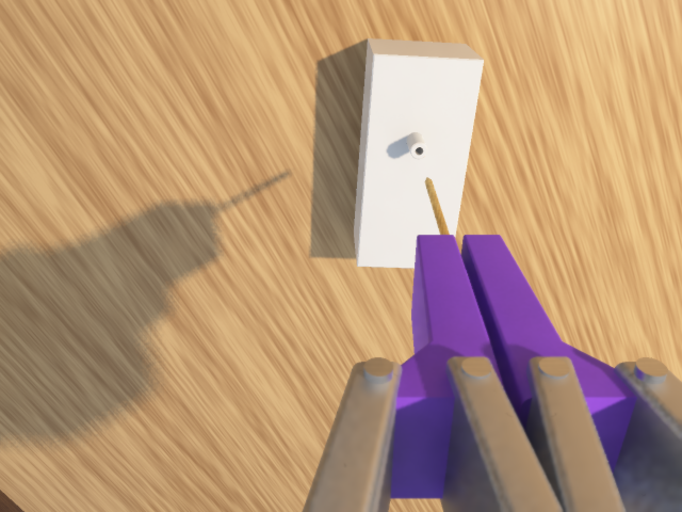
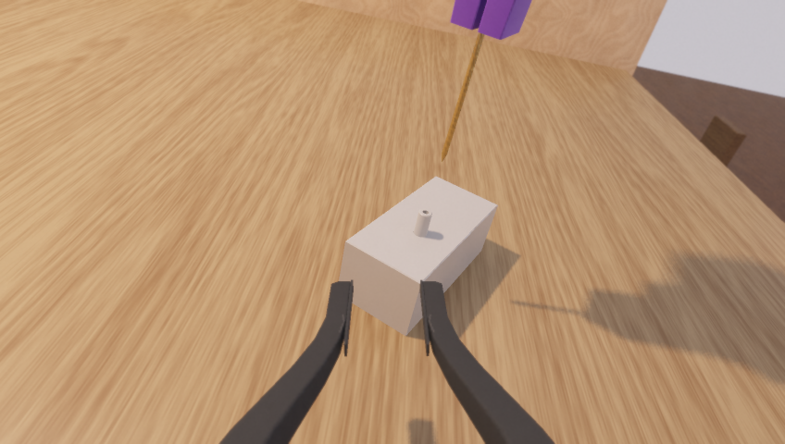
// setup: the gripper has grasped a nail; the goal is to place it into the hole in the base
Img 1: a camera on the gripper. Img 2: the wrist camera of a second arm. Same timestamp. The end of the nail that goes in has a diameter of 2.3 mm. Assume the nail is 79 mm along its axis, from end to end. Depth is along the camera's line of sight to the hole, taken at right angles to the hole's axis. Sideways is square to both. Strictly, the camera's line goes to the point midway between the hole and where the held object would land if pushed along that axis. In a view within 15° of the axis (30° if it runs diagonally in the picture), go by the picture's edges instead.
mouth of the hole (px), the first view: [419, 151]
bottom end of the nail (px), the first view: [427, 177]
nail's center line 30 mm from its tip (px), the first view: [440, 221]
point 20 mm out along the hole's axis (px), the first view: [427, 172]
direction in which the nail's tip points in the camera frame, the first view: [0.00, -0.50, 0.87]
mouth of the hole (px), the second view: [425, 212]
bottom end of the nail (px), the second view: [441, 161]
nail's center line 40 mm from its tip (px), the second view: [471, 67]
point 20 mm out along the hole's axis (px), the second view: [436, 173]
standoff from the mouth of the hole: 26.7 mm
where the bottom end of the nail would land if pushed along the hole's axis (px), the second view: [427, 213]
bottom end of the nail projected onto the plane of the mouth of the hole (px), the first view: [415, 149]

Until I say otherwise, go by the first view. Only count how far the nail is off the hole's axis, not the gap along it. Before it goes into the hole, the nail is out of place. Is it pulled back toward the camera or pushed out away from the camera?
Pulled back

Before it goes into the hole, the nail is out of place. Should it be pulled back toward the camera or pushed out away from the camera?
Pushed out

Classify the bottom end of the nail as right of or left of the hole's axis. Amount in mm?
left, 0.8 mm

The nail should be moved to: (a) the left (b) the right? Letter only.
b

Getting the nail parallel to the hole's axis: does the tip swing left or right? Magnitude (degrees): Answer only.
left, 1.8 degrees

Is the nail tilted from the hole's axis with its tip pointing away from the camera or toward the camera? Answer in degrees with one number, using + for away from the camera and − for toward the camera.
-0.5

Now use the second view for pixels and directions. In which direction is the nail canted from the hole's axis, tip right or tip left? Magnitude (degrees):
left, 1.7 degrees

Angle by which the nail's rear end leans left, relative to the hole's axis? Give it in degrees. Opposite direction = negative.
-1.7
